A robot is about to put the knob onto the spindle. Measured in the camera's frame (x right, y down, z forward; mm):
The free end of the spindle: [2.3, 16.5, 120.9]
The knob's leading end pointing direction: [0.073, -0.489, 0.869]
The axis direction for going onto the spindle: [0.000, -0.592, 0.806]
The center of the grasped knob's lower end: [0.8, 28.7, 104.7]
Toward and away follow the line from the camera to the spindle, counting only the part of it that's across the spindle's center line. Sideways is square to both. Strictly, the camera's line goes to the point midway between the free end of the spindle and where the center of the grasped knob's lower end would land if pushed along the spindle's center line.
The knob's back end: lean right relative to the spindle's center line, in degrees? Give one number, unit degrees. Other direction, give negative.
-4
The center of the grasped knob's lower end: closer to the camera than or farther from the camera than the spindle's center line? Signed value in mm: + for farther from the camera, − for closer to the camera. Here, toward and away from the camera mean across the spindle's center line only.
0.2
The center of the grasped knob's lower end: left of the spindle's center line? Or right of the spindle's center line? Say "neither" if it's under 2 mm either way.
neither
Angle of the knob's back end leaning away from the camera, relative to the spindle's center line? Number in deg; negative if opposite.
-7
